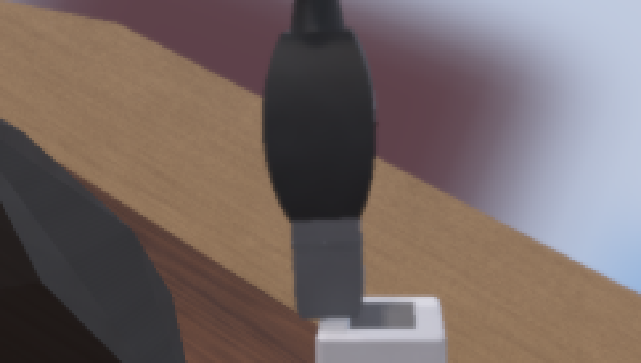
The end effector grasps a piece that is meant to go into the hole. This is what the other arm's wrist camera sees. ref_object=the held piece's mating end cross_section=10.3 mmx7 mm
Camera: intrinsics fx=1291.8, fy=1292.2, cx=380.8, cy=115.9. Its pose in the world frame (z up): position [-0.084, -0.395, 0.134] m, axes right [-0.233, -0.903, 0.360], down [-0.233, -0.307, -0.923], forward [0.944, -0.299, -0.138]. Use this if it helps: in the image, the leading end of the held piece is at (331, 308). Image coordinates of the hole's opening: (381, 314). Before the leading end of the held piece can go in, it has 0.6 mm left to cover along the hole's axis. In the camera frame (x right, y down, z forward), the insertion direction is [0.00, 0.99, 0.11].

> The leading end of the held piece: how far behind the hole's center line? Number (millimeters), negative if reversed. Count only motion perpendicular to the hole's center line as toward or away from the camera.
0
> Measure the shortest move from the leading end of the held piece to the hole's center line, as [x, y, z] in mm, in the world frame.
[-1.4, -4.7, 1.9]
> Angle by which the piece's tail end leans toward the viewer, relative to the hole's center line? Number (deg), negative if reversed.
-1.6
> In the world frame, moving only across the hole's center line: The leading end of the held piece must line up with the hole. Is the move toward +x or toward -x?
-x
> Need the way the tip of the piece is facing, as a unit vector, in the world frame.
[-0.16, -0.37, -0.91]
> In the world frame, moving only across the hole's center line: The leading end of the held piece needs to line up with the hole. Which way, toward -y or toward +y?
-y
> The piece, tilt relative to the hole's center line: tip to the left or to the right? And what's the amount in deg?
2.5° right
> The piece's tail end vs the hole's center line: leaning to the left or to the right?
Left
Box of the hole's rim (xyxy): [346, 301, 416, 328]
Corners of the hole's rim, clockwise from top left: (348, 301), (413, 301), (416, 328), (346, 328)
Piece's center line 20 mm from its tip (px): (322, 121)
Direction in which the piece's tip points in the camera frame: [0.04, 1.00, 0.09]
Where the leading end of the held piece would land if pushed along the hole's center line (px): (331, 314)
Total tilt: 3.0°
